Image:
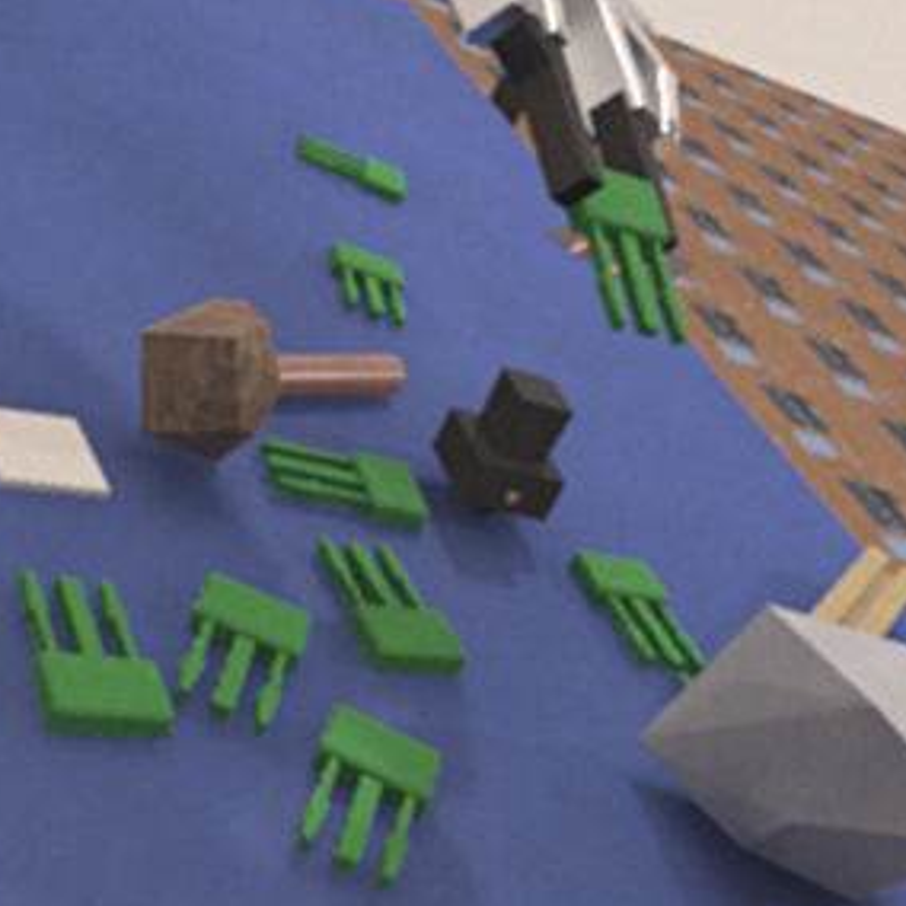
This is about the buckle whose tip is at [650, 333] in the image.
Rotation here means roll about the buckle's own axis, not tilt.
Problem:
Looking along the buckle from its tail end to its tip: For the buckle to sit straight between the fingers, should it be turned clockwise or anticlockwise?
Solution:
anticlockwise
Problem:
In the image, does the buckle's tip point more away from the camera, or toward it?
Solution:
toward
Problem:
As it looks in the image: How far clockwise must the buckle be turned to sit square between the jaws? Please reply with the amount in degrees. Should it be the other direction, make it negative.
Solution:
18
